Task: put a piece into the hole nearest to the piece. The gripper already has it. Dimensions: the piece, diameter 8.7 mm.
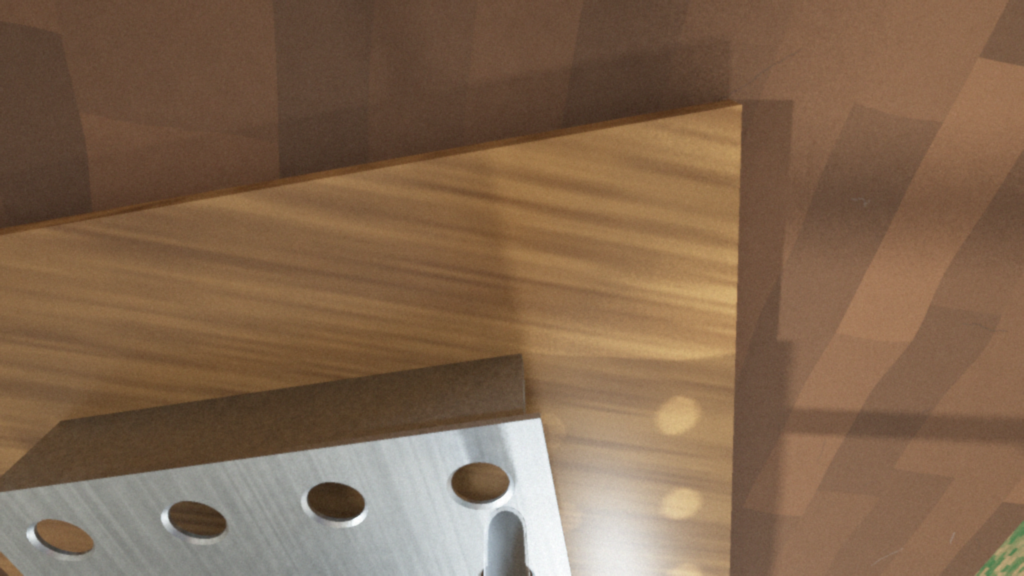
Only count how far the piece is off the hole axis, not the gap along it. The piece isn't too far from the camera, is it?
Yes, it is.
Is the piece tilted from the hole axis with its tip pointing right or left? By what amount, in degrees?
1 deg left
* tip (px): (505, 511)
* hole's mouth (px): (480, 486)
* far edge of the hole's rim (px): (480, 507)
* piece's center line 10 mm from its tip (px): (506, 553)
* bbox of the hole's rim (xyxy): [450, 465, 510, 507]
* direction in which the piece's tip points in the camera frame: [-0.03, -0.45, 0.89]
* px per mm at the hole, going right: 4.7
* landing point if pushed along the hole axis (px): (505, 504)
